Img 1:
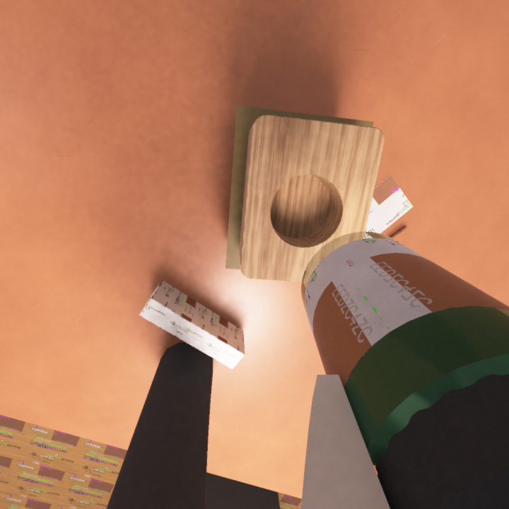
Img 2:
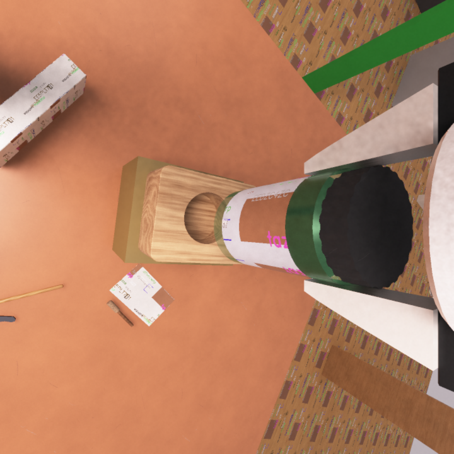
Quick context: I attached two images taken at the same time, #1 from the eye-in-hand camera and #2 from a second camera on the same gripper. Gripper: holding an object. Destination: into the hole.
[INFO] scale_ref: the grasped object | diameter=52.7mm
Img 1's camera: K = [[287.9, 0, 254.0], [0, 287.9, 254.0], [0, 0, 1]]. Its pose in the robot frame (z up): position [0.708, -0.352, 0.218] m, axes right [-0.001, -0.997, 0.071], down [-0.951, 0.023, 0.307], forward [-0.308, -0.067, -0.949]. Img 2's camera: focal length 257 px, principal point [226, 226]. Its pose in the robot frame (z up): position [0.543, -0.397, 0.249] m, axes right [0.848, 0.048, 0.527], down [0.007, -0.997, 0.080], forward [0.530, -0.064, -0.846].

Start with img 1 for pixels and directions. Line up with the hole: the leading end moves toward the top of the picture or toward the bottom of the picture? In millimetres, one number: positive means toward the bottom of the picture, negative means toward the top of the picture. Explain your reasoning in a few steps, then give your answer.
Leading end at [356, 285], hole at [306, 212]
Gap along the axis ≈ 91.9 mm
Pushed straight in, it lands at [308, 236]
Its miss has a component of 24.2 px toward the bottom of the picture
Scale that way ≈ 1.29 px/mm
Offset = 24.2 / 1.29 = 18.8 mm
Answer: -18.8

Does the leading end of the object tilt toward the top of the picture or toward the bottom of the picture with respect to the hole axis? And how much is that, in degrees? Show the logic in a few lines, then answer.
Leading end at [356, 285]
50 mm back along its center line: [410, 353]
If it were straight, that would be at [423, 352]
The difference has a component of 1.0 px toward the bottom of the picture
At about 2.84 px/mm, that's 1.0 / 2.84 = 0.4 mm
Its back end leans asin(0.4 / 50) = 0° that way
Answer: 0°
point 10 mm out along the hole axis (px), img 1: [310, 214]
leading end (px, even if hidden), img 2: [244, 227]
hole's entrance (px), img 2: [208, 218]
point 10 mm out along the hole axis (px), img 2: [212, 218]
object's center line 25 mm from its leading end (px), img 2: [266, 227]
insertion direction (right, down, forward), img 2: [-0.53, -0.08, 0.85]
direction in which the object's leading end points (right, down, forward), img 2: [-0.52, 0.00, 0.85]
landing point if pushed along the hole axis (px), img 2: [192, 219]

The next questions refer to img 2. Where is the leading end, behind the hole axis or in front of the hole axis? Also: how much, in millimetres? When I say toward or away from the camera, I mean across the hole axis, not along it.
in front, 18.5 mm

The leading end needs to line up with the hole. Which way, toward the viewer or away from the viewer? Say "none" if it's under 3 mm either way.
away

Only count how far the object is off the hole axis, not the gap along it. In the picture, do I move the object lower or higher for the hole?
Move it higher in the picture.

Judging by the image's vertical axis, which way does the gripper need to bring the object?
Up
